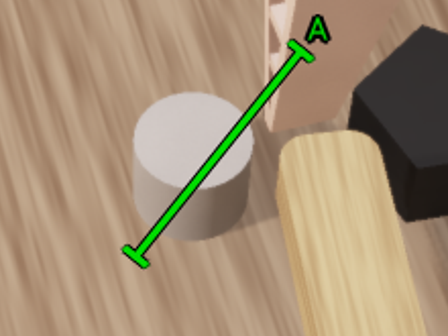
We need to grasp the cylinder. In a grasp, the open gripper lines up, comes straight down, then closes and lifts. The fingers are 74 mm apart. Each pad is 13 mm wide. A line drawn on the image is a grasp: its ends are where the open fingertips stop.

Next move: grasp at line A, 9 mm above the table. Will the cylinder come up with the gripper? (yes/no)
yes
